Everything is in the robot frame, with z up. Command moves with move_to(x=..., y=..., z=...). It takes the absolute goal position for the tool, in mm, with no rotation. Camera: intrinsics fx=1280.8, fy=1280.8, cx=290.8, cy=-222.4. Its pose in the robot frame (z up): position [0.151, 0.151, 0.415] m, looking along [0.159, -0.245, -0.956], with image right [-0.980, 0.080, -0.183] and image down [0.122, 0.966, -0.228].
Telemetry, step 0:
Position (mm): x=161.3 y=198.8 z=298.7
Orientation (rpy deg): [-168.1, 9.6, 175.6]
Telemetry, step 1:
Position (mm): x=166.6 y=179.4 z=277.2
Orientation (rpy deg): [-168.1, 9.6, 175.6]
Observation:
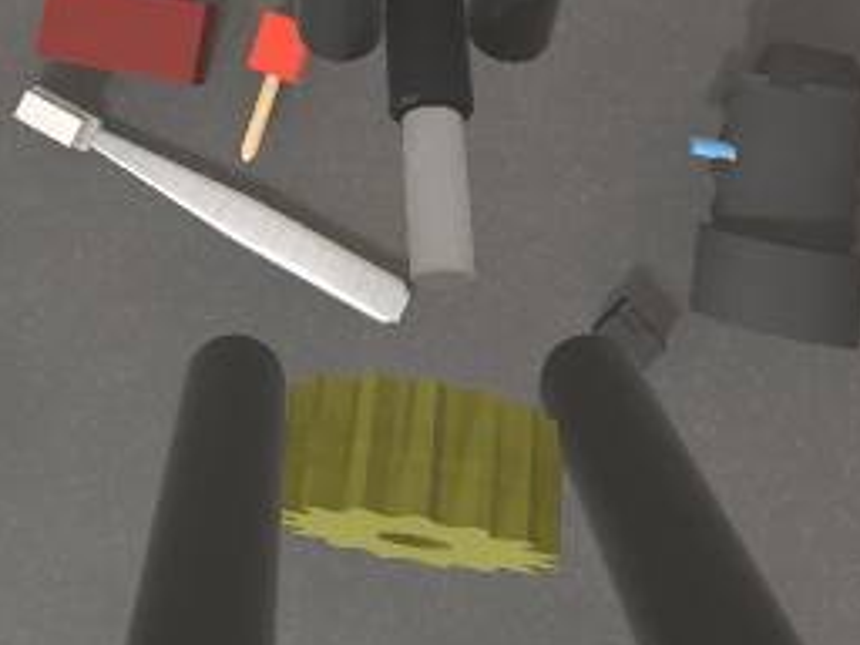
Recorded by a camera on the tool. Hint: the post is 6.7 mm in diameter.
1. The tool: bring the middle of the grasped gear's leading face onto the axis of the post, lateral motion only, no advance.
move_to(x=164.2, y=180.2, z=275.4)
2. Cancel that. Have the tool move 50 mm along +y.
move_to(x=166.6, y=229.4, z=277.2)
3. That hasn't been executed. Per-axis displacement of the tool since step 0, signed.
x=5.3 y=-19.4 z=-21.5
